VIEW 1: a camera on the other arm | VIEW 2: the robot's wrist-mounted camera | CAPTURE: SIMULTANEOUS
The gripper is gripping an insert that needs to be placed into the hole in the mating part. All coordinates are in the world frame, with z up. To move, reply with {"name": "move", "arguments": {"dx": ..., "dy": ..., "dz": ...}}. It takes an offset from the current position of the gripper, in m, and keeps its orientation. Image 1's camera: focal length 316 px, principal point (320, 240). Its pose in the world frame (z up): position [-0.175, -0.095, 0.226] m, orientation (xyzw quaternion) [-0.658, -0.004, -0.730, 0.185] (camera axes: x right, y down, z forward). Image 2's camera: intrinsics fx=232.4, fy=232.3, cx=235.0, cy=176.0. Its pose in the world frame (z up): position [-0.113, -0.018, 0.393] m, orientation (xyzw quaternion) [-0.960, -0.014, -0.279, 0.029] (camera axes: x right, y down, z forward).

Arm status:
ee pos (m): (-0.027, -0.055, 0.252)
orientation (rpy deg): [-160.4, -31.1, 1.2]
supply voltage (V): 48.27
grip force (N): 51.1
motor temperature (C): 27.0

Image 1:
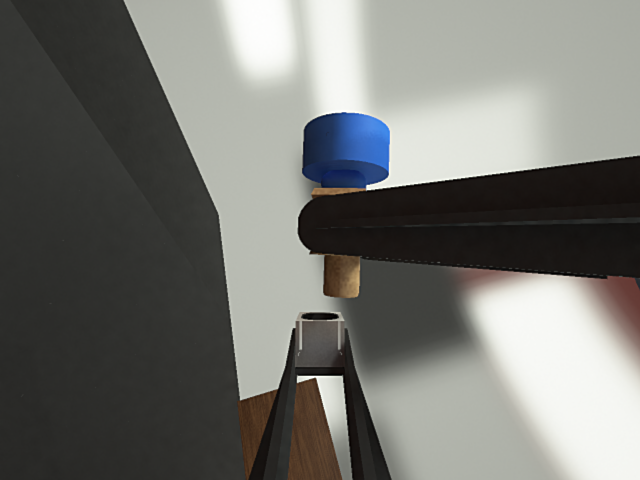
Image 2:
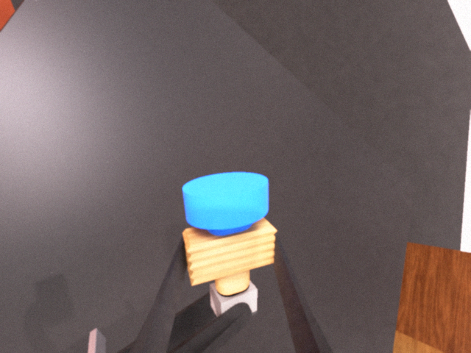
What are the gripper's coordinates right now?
(-0.027, -0.055, 0.252)
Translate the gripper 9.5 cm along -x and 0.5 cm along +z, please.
{"name": "move", "arguments": {"dx": -0.095, "dy": 0.000, "dz": 0.005}}
